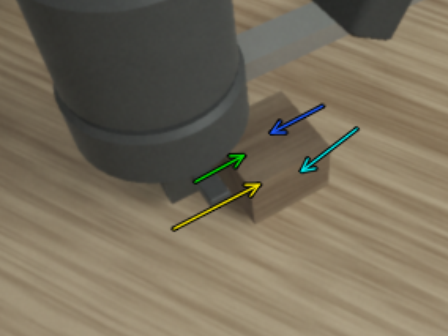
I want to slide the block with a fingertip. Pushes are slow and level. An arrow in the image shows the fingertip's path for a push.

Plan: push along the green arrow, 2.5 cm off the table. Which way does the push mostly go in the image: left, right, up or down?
right

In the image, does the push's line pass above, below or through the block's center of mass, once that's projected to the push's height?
Through it

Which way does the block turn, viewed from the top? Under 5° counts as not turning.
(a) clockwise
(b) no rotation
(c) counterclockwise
b
